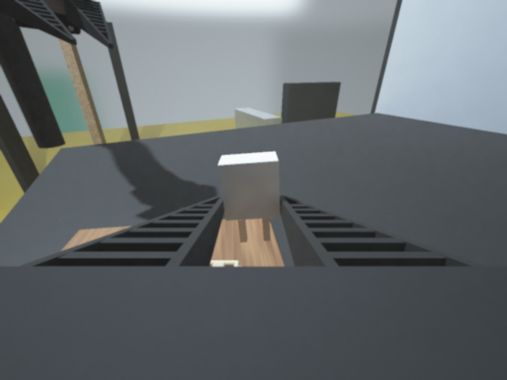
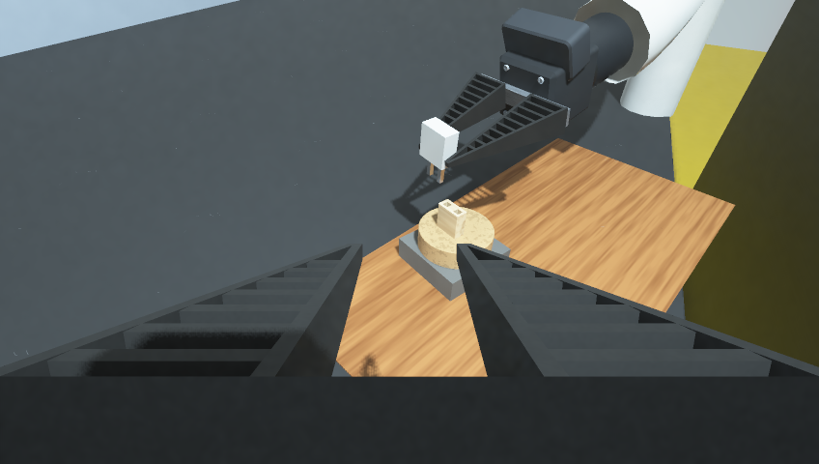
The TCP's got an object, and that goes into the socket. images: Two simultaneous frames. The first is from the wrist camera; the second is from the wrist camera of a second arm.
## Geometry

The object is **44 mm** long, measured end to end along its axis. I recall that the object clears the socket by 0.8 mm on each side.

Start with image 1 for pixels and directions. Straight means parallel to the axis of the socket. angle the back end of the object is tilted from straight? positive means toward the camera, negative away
-3°
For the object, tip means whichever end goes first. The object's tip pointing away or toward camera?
toward
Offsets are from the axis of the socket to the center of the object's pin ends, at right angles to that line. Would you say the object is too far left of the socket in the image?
No
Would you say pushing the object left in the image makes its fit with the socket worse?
No
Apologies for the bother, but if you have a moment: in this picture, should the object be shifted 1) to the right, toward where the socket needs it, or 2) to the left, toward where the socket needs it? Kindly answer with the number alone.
2
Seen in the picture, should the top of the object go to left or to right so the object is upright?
right
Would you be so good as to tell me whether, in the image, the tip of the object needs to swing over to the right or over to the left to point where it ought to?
It needs to swing 4° over to the left.
